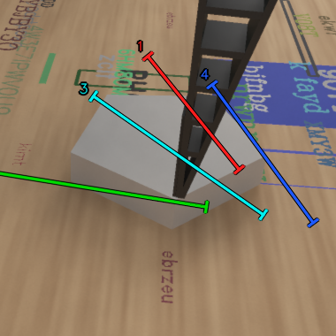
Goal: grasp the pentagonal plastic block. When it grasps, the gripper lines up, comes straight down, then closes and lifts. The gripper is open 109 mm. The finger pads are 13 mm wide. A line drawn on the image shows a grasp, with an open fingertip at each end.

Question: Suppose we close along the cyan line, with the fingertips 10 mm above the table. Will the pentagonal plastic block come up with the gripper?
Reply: Yes
